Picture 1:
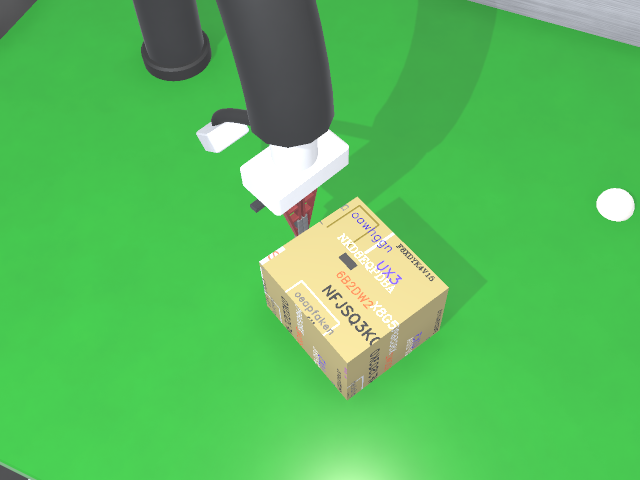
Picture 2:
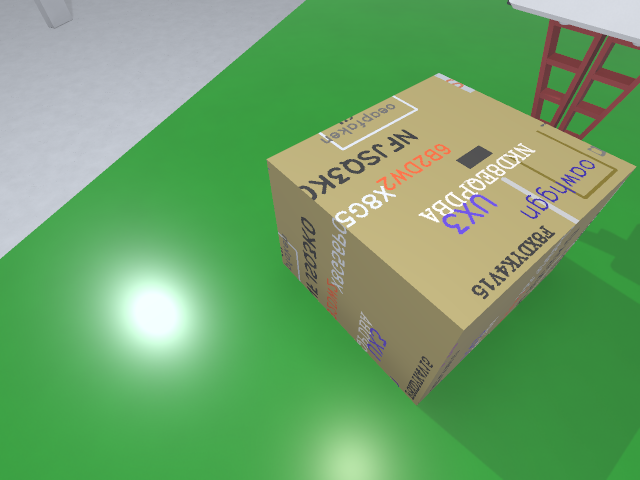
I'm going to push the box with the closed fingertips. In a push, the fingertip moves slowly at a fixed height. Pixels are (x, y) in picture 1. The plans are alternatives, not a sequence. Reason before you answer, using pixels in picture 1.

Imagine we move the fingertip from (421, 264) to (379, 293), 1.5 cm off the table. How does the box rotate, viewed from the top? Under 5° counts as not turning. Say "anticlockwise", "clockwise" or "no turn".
Center of mass: (352, 297)
The line of the push goes through the center of mass.
That leaves almost no lever to turn it.
Answer: no turn

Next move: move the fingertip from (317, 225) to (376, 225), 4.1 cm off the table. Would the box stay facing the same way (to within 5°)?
Center of mass: (352, 297)
Looking along the push, its line passes 8.9 cm left of the center of mass.
Pushing on the left turns it clockwise.
Answer: No

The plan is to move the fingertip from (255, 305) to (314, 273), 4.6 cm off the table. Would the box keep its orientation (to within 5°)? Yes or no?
Center of mass: (352, 297)
Looking along the push, its line passes 4.4 cm left of the center of mass.
Pushing on the left turns it clockwise.
Answer: No
